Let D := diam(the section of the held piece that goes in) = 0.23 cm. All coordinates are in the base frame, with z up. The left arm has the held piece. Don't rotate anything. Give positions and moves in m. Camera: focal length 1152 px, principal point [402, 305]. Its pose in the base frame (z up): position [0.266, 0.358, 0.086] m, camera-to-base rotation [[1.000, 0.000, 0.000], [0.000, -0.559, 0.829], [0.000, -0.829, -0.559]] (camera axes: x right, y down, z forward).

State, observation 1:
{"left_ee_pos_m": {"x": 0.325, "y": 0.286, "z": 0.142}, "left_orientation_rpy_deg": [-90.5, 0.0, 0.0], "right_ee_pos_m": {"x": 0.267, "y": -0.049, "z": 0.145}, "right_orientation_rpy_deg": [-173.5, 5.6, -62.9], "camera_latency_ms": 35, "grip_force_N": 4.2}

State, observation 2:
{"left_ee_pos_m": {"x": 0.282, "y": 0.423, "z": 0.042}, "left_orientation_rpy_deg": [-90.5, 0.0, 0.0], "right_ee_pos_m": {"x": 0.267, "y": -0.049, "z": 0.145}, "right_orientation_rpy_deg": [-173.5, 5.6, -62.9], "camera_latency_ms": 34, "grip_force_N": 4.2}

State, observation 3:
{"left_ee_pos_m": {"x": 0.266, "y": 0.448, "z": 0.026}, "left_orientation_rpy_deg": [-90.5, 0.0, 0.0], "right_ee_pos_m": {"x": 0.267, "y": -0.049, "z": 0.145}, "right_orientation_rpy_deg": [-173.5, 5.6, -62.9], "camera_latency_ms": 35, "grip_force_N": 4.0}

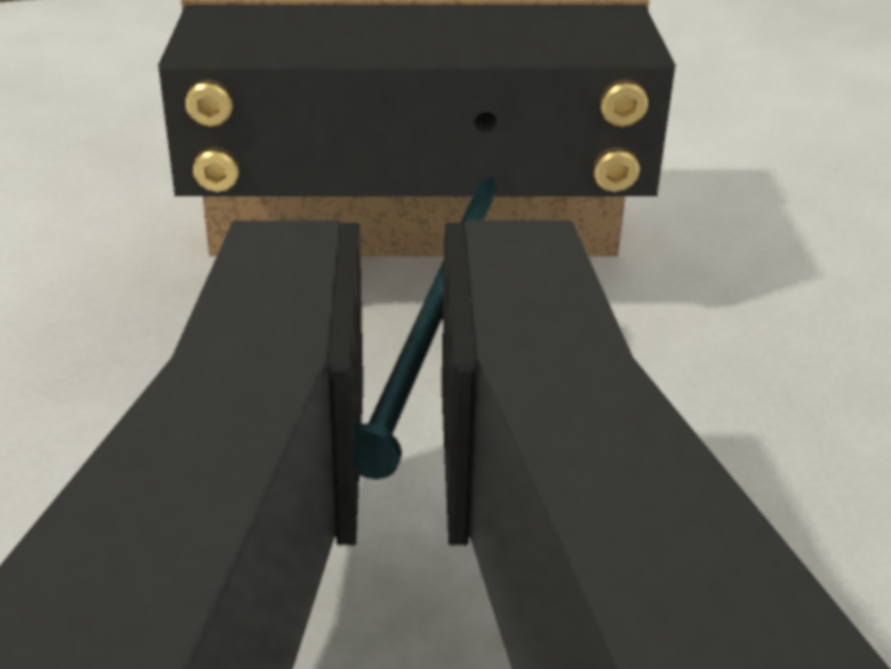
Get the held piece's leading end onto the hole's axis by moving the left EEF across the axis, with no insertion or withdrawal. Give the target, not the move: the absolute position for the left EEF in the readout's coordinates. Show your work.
Now at {"x": 0.266, "y": 0.448, "z": 0.026}
Move by {"x": 0.000, "y": 0.000, "z": 0.003}
x: 0.266 + 0.000 = 0.266
y: 0.448 + 0.000 = 0.448
z: 0.026 + 0.003 = 0.029
Answer: {"x": 0.266, "y": 0.448, "z": 0.029}
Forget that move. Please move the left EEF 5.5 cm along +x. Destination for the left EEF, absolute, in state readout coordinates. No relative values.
{"x": 0.321, "y": 0.448, "z": 0.026}
